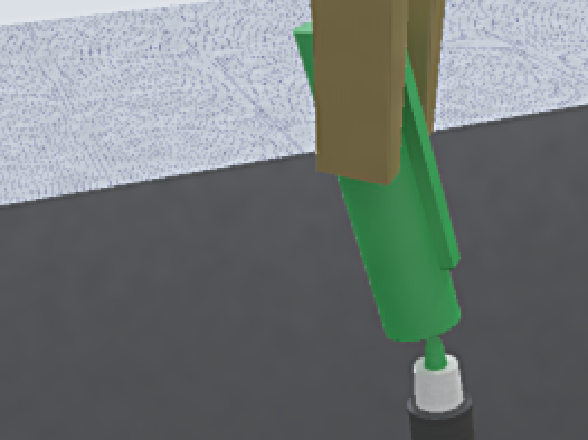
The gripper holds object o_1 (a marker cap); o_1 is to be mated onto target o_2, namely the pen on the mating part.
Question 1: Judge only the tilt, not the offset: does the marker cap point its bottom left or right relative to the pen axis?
right
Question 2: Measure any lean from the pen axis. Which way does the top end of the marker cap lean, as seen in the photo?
Left
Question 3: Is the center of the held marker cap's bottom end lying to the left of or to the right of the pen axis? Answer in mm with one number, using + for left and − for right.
1.4
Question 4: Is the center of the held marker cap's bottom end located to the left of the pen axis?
yes
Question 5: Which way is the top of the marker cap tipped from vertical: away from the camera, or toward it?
away
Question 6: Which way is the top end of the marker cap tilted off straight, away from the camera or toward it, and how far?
Away from the camera, 3.8 degrees
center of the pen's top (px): [433, 340]
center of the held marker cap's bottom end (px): [423, 325]
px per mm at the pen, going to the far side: 2.7
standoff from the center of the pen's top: 3.1 mm
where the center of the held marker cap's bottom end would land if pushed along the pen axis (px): [425, 340]
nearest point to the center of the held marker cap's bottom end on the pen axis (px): [431, 324]
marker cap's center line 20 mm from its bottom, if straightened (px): [411, 215]
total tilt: 9.7°
